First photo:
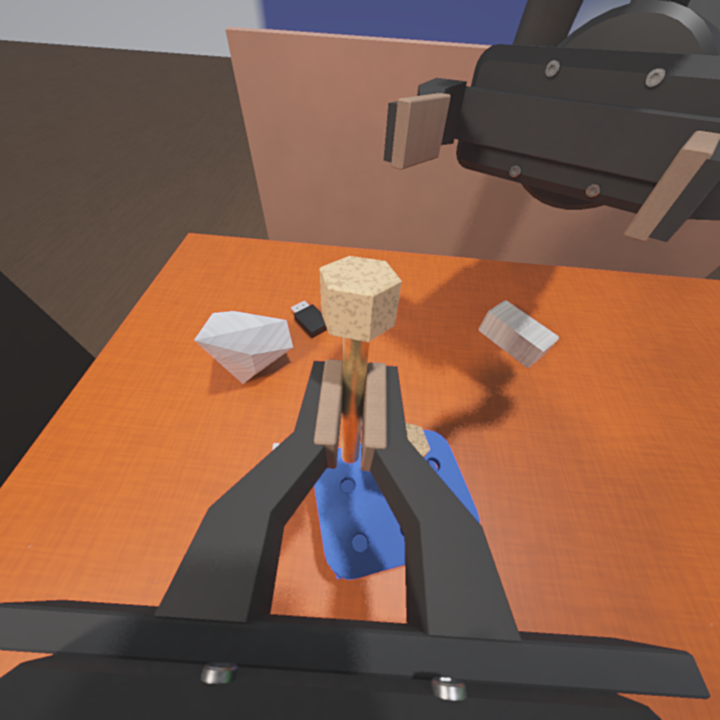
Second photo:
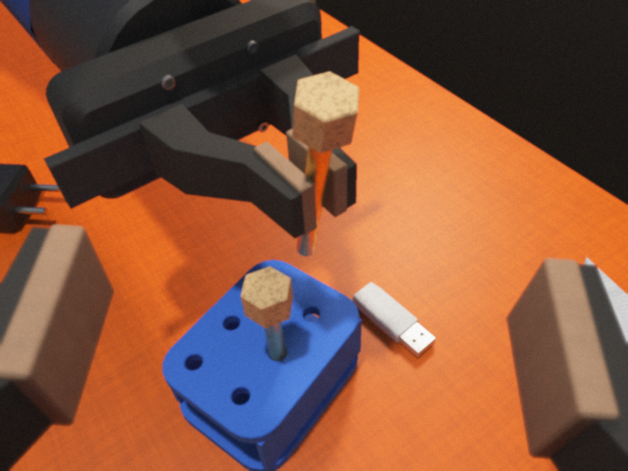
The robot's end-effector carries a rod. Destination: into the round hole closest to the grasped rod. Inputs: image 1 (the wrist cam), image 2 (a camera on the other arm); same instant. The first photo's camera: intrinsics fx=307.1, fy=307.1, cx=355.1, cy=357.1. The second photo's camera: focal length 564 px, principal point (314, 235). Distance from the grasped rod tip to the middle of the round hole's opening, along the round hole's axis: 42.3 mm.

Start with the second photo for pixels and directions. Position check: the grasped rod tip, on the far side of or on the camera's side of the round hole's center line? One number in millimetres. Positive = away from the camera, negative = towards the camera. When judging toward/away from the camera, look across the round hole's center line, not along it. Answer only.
-0.1
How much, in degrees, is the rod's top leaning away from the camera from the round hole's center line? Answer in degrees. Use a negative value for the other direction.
-10
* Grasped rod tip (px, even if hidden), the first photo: (350, 456)
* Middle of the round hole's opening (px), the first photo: (348, 484)
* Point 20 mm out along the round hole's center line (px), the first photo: (348, 473)
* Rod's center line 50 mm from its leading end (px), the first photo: (355, 360)
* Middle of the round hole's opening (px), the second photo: (311, 313)
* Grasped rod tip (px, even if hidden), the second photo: (305, 249)
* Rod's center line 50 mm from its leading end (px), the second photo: (318, 161)
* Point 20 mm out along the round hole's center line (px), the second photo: (308, 285)
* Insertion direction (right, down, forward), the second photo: [0.04, 0.67, 0.74]
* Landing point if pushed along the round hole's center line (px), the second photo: (311, 314)
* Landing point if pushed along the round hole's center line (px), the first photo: (348, 484)
